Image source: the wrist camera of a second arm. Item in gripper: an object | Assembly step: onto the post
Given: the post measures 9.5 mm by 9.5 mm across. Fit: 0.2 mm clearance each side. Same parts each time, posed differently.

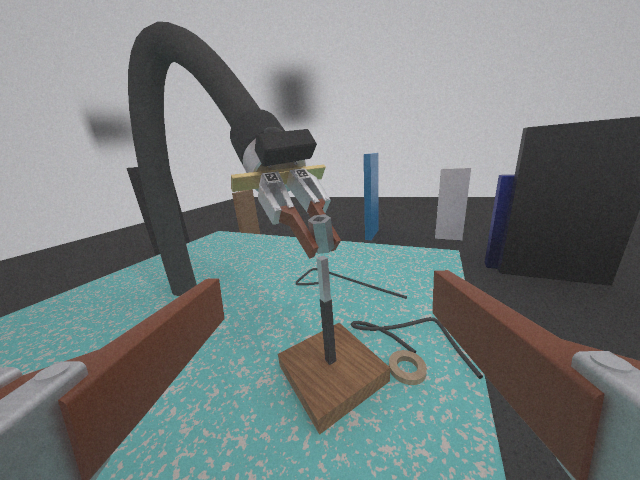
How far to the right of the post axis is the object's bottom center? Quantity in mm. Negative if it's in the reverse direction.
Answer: +2.5

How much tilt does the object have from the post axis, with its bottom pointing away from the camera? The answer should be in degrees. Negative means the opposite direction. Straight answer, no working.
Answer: +10

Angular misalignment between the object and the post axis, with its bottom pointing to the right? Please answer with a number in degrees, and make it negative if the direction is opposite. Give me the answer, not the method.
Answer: +4

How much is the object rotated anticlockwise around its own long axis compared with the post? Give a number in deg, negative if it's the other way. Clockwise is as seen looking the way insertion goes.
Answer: +25
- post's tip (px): x=322, y=258
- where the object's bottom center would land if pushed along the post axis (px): x=324, y=259

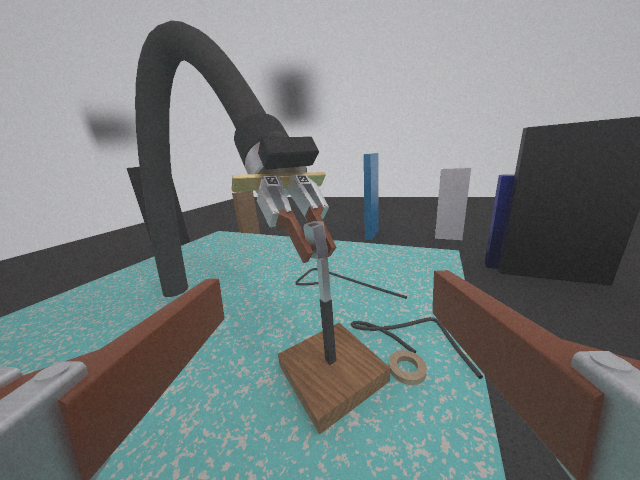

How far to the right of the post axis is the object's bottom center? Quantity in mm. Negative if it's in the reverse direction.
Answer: -3.2

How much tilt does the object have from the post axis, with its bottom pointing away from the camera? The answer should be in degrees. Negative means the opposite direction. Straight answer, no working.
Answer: +1

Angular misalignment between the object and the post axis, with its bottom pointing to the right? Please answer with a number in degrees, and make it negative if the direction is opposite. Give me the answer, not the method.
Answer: +5

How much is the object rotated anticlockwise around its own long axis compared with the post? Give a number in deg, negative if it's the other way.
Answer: -5
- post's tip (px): x=322, y=258
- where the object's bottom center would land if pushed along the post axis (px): x=319, y=259

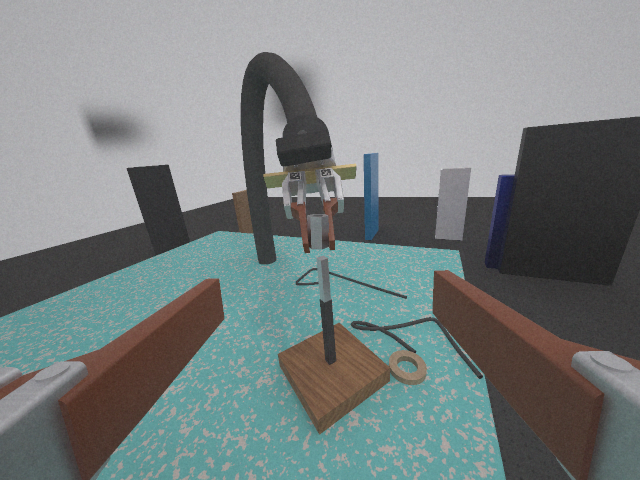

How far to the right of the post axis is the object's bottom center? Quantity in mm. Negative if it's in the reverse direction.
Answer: -2.8

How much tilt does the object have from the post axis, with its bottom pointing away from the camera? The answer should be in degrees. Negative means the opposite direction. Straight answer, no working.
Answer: -4

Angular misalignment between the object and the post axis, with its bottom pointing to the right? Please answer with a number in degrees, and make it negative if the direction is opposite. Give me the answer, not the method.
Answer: -3
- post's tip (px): x=322, y=258
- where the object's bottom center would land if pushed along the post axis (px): x=319, y=257

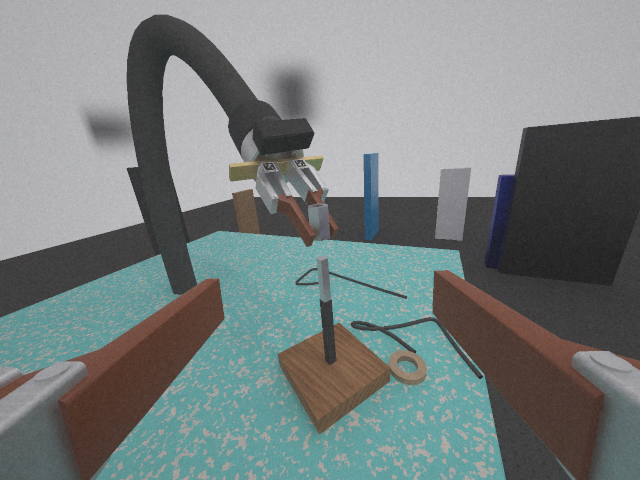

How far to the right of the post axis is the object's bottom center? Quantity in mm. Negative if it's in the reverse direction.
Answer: 0.0

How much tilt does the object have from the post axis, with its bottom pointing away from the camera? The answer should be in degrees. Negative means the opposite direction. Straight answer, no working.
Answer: 0

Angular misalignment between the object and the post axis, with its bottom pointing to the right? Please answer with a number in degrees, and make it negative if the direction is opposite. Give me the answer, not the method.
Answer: 0

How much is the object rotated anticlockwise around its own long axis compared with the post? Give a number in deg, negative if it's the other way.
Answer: 0
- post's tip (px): x=322, y=258
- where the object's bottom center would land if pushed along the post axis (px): x=322, y=258
